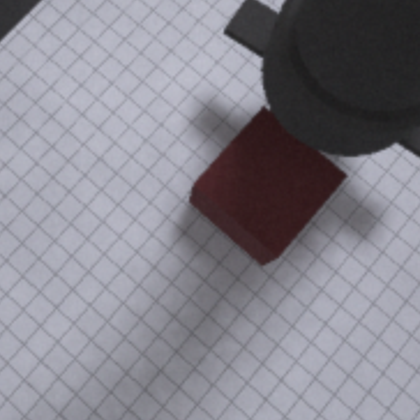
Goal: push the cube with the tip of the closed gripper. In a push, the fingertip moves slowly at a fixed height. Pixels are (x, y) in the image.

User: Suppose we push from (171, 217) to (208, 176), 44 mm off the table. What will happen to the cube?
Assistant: It slides, and turns clockwise by about 15° (seen from above).
